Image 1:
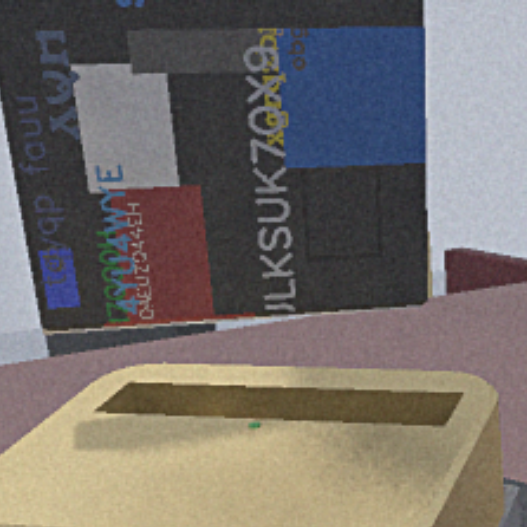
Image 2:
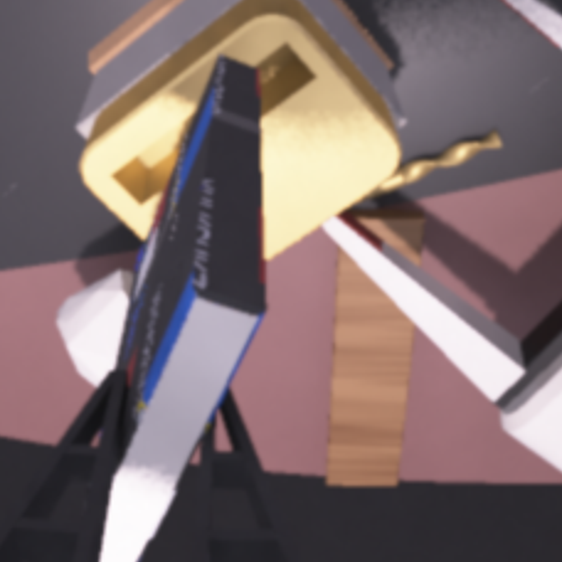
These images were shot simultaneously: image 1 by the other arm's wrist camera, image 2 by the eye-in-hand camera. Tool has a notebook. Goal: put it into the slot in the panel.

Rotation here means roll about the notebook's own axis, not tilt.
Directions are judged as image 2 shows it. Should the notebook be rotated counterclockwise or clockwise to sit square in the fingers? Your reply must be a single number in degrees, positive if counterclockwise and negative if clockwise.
+20.9

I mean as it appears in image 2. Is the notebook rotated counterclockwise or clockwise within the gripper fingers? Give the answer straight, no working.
Clockwise

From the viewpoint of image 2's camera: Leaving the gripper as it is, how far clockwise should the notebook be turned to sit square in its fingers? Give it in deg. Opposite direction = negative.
-20.9

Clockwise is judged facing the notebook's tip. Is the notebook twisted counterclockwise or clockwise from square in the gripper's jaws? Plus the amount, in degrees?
Counterclockwise, 20.9°
